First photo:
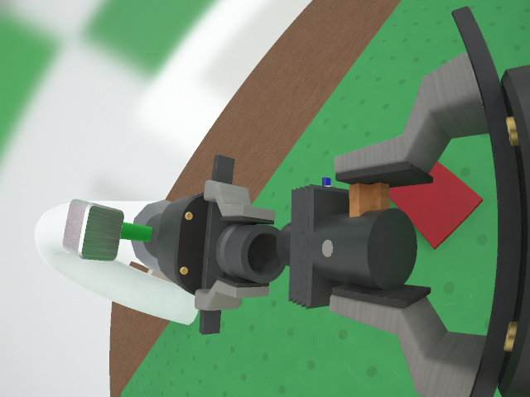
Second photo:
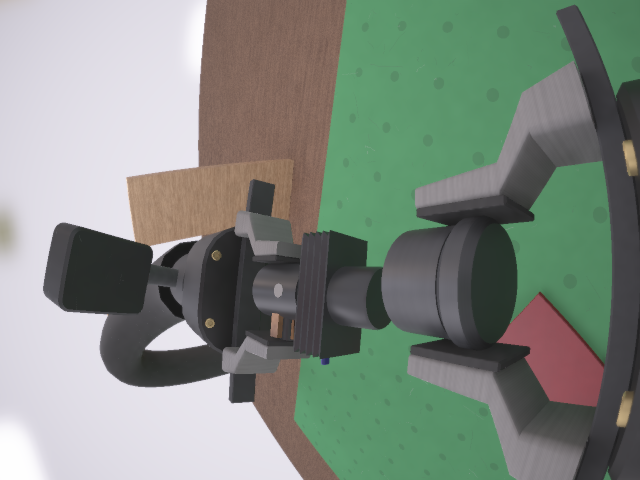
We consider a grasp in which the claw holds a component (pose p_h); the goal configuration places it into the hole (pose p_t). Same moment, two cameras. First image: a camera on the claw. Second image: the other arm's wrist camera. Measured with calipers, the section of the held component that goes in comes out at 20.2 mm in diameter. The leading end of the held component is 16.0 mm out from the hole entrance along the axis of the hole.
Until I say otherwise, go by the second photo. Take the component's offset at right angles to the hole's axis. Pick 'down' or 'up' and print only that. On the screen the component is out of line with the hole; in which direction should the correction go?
up
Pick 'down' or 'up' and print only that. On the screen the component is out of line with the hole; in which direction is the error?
down
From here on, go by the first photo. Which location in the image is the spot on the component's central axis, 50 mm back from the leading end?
(385, 249)
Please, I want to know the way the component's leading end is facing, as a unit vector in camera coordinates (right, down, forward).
[-0.40, 0.10, 0.91]
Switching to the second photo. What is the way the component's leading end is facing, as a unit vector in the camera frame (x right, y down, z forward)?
[0.74, -0.03, -0.68]
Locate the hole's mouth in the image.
(416, 281)
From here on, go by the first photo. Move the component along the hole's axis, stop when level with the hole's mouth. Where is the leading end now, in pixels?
(273, 242)
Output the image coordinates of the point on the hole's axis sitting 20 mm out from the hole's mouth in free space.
(295, 258)
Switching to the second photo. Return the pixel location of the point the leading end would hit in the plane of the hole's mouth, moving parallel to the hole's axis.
(423, 302)
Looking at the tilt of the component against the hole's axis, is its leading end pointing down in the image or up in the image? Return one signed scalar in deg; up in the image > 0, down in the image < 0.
1
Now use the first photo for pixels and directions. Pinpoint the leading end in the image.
(295, 244)
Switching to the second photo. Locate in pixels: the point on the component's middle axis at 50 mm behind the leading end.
(278, 290)
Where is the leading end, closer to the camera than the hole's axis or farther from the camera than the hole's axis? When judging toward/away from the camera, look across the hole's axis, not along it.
farther
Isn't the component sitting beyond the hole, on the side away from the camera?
Yes
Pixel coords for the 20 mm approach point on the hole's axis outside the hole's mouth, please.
(367, 279)
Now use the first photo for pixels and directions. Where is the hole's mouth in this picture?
(266, 254)
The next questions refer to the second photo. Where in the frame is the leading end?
(383, 298)
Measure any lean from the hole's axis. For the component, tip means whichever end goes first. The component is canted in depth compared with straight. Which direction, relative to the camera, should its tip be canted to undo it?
Toward the camera
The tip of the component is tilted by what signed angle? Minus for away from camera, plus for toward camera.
-13°
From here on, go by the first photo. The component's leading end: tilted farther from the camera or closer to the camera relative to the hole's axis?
farther
